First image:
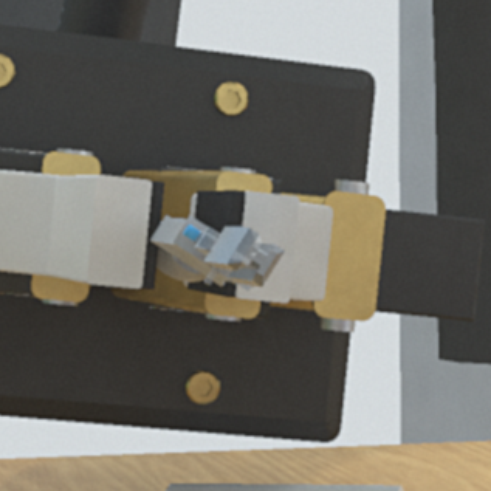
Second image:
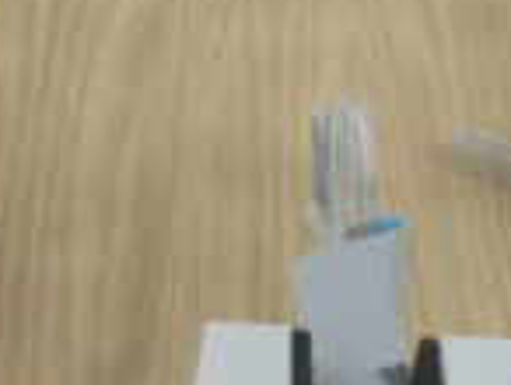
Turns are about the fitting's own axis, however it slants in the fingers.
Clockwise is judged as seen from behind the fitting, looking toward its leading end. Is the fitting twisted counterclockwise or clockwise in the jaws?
Counterclockwise
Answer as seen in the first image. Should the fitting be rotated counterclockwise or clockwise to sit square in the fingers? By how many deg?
27° counterclockwise
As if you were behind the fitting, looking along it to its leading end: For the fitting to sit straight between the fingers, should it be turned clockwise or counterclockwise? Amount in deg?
27° clockwise
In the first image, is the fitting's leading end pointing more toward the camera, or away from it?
Toward
